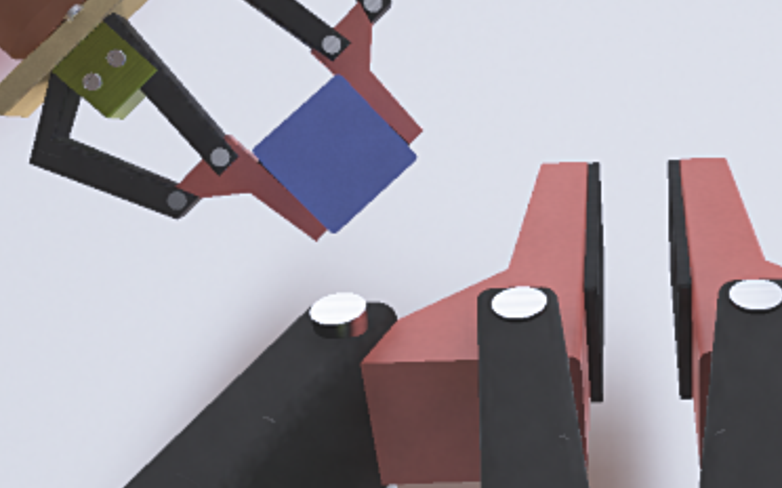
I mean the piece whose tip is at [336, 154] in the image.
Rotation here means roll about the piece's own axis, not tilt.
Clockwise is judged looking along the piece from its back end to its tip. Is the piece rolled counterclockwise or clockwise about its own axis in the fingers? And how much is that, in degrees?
counterclockwise, 4°

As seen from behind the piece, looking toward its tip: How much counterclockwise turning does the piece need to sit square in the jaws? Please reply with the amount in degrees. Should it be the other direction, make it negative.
-4

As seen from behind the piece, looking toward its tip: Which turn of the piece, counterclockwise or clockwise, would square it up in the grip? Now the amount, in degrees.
clockwise, 4°
